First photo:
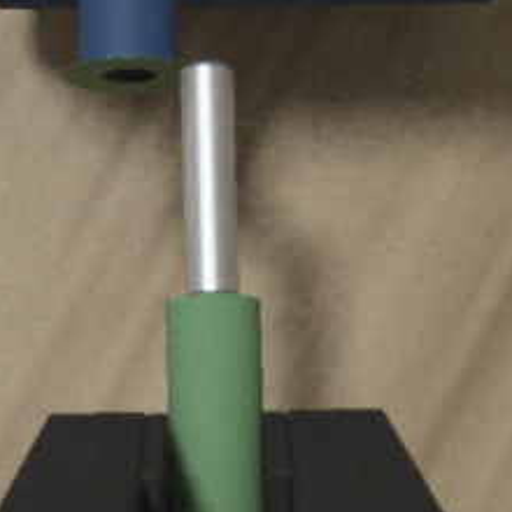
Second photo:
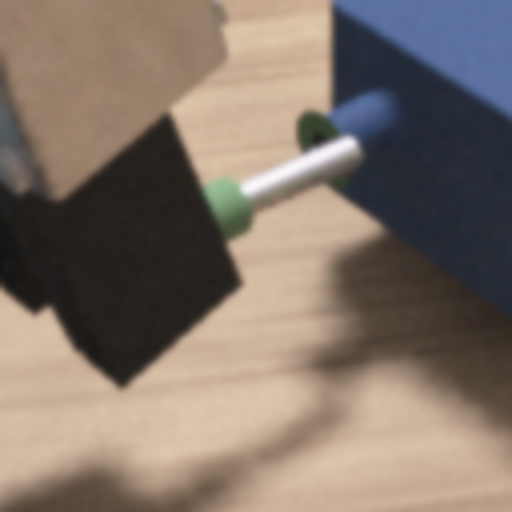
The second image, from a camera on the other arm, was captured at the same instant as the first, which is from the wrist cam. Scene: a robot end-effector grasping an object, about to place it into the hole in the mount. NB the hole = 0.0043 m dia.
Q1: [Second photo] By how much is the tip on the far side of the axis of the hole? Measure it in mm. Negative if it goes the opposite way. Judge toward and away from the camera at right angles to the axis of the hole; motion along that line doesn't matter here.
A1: -6.3
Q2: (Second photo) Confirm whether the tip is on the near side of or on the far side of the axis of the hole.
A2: near side
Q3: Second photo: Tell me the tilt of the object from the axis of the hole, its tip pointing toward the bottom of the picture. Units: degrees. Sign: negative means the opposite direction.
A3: +1
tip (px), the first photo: (206, 66)
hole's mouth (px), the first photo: (129, 75)
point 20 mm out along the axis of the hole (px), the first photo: (133, 335)
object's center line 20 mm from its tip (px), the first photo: (213, 329)
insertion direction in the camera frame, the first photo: [-0.02, -1.00, 0.06]
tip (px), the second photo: (354, 151)
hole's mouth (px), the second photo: (323, 149)
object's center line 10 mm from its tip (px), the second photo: (288, 181)
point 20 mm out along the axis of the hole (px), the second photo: (189, 213)
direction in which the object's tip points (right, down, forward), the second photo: [0.75, -0.34, 0.56]
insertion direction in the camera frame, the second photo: [0.76, -0.37, 0.53]
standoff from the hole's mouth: 0.2 mm
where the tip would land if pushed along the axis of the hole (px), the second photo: (355, 150)
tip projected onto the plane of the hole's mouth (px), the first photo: (206, 63)
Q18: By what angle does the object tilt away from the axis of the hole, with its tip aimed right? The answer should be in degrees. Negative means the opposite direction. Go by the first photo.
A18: 0
